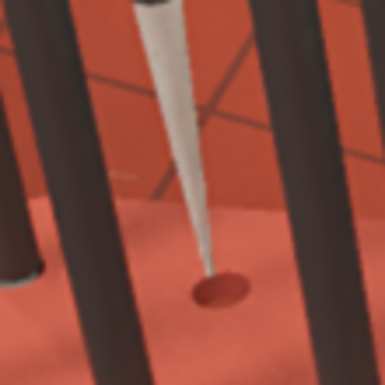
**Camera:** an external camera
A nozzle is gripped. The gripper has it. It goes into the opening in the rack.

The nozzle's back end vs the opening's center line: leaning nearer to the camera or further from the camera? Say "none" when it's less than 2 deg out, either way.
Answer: none

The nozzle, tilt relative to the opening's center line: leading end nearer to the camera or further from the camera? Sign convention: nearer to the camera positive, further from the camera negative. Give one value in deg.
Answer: 0

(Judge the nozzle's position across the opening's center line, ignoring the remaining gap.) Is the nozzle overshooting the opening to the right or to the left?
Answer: left
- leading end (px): (210, 273)
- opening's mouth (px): (220, 290)
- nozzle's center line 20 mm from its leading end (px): (188, 160)
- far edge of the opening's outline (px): (217, 273)
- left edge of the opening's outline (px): (190, 296)
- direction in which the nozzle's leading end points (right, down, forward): [0.17, 0.80, 0.58]
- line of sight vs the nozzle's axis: 55 deg
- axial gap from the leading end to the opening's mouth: 3.7 mm
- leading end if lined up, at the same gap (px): (216, 270)
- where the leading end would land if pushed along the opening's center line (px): (214, 293)
